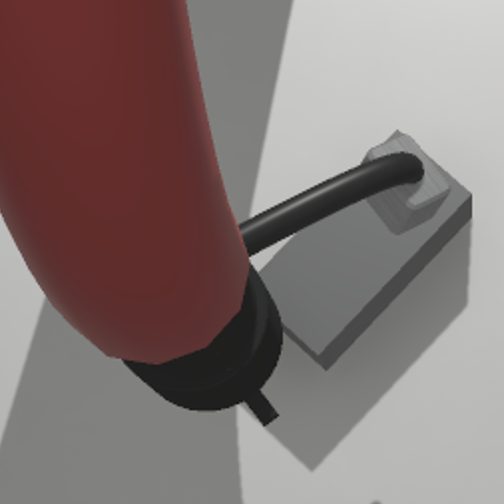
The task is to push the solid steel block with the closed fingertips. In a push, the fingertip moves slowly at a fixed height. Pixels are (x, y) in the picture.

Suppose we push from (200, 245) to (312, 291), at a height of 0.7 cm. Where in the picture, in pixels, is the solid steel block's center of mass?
(361, 251)

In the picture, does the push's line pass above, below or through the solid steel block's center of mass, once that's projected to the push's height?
Below it

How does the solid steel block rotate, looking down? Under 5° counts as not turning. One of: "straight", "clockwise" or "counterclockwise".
counterclockwise
